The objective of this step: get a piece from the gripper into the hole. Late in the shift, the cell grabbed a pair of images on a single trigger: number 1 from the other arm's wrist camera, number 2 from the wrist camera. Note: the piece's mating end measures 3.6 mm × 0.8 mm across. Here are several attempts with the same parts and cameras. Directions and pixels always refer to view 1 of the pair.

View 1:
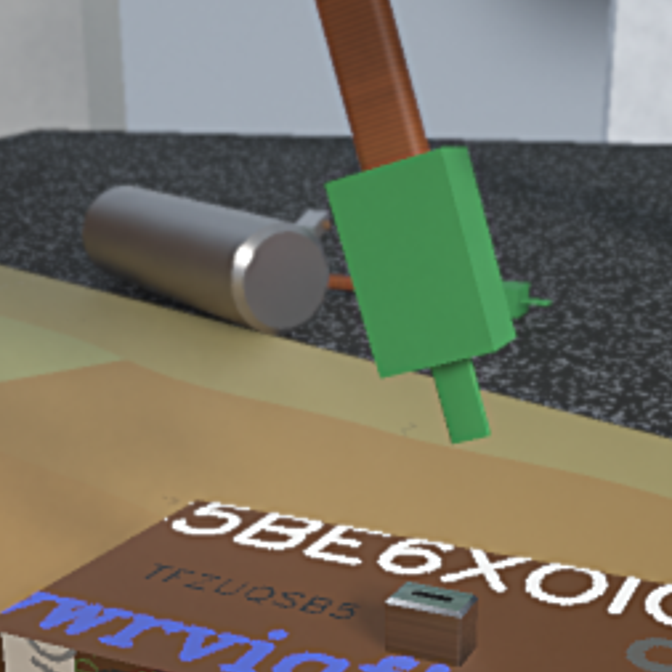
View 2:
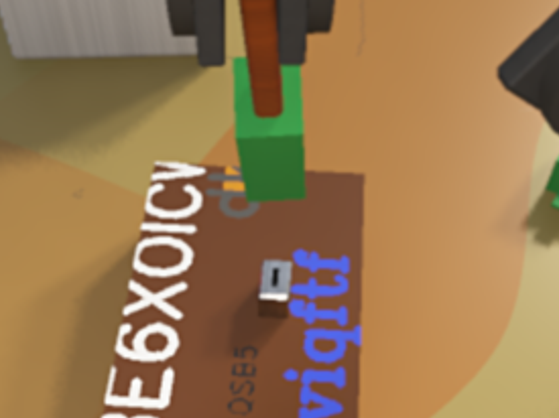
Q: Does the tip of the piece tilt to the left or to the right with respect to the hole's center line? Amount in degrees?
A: right, 17 degrees

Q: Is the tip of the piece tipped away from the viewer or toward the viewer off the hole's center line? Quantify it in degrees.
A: toward, 9 degrees

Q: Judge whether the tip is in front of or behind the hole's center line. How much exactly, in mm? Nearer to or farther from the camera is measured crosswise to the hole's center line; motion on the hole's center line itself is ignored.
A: in front, 1 mm

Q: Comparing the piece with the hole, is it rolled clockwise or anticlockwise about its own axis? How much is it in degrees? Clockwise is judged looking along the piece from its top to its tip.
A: anticlockwise, 6 degrees

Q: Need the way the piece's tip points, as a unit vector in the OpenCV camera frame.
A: [0.26, 0.95, 0.18]

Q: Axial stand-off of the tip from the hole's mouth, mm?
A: 16 mm

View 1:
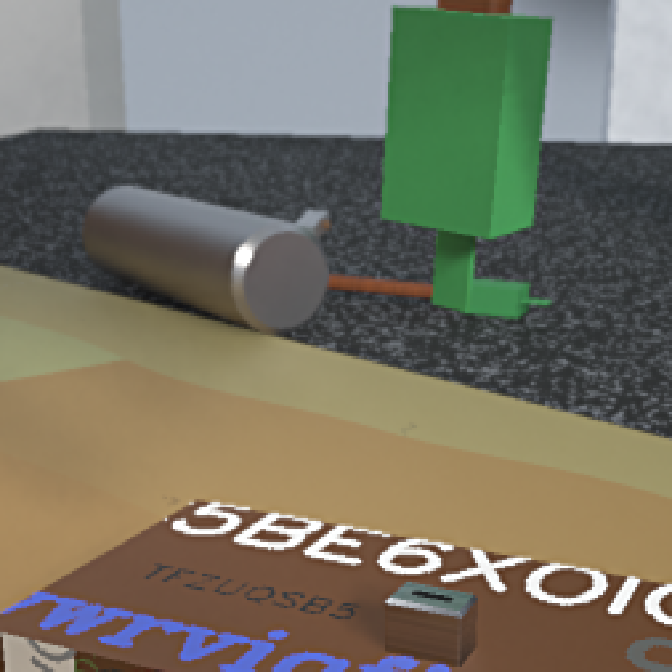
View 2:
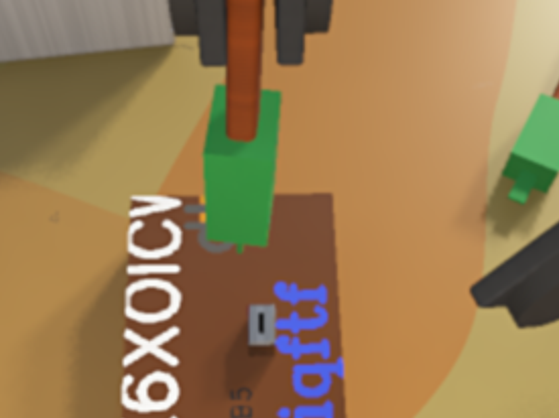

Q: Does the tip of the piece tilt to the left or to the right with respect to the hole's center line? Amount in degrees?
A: left, 3 degrees

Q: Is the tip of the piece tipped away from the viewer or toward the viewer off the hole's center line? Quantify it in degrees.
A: away, 4 degrees

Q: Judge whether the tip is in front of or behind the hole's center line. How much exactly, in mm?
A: behind, 3 mm

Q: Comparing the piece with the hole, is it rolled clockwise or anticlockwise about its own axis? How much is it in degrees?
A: clockwise, 8 degrees

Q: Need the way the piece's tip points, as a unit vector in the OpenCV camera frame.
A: [-0.07, 0.92, 0.39]

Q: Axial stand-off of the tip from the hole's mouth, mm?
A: 27 mm
